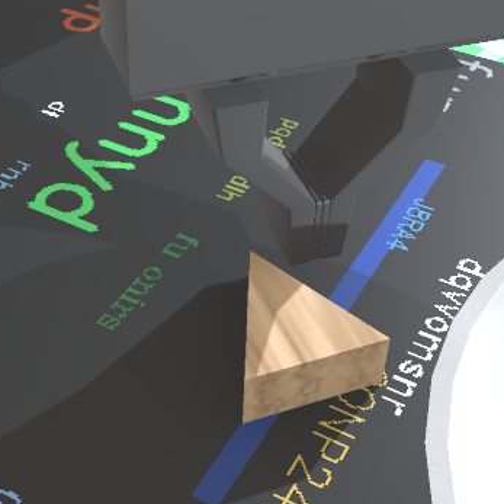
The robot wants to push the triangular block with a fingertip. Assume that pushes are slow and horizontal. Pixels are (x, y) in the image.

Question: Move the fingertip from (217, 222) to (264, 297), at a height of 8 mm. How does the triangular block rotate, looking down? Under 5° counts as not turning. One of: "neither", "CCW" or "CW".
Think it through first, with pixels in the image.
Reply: In the image, it goes mostly down.
The center of mass is at (292, 342).
The push's line passes through the center of mass.
Pushing down, through the center of mass, slides it with almost no turn.
Answer: neither
